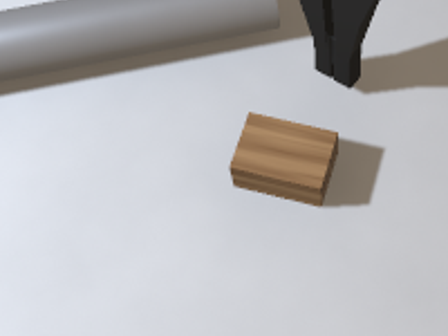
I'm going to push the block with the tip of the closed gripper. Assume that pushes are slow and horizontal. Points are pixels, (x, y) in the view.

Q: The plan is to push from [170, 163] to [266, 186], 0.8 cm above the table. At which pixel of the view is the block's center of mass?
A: [285, 159]

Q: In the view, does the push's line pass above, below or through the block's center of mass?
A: Below it

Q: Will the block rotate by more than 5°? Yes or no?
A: Yes
